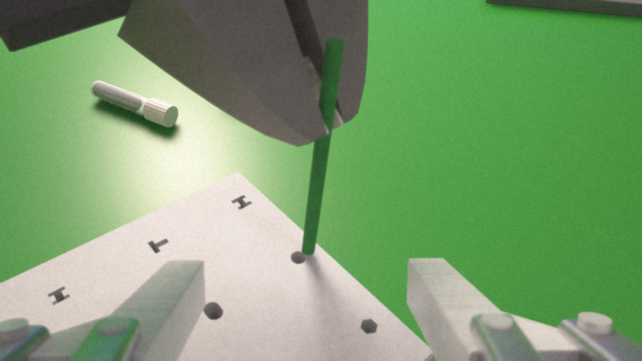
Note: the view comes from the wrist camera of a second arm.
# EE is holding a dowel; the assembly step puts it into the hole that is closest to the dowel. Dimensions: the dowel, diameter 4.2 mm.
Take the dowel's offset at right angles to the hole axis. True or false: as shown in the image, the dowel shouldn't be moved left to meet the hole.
False
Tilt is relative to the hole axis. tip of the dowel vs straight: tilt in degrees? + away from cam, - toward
-2°
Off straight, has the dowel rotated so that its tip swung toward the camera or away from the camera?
Toward the camera
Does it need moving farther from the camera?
No.
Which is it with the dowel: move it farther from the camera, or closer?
Move it closer to the camera, 1.9 mm.
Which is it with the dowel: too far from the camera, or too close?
Too far from the camera, 1.9 mm.
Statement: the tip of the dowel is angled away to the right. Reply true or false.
false
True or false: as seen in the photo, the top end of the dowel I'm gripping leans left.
False
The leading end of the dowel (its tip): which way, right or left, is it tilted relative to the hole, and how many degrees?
Left, 2°
